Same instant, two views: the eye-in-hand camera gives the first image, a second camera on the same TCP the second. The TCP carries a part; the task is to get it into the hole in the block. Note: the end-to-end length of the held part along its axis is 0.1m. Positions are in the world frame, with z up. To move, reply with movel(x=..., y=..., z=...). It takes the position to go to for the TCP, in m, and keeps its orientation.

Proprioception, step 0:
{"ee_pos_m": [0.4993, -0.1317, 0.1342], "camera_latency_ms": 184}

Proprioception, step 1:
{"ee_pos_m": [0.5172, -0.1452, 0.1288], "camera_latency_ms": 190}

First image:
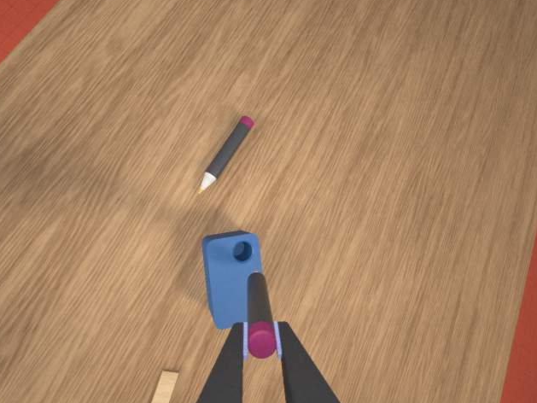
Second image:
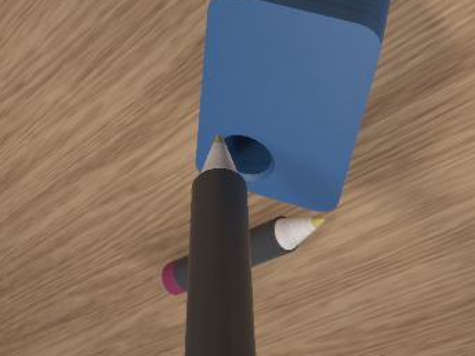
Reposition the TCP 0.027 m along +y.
movel(x=0.5172, y=-0.1182, z=0.1288)
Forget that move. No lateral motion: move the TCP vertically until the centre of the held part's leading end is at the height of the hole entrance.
movel(x=0.5172, y=-0.1452, z=0.1198)
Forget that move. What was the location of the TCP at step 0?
[0.4993, -0.1317, 0.1342]
